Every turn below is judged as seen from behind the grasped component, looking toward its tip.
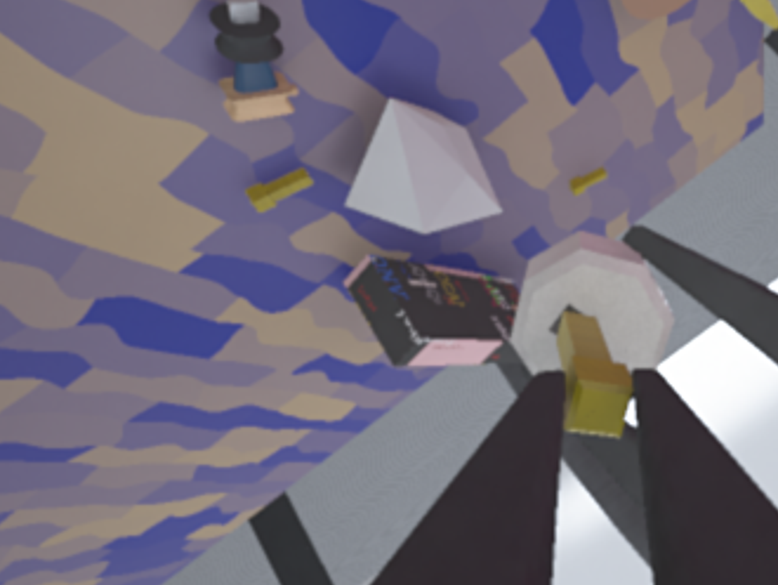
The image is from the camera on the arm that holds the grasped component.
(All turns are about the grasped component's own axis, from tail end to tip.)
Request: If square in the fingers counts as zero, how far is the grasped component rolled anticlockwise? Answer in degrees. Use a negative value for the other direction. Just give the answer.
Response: -15

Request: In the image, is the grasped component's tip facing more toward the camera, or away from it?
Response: away

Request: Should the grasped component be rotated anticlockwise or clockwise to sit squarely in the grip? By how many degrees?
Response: anticlockwise, 15°
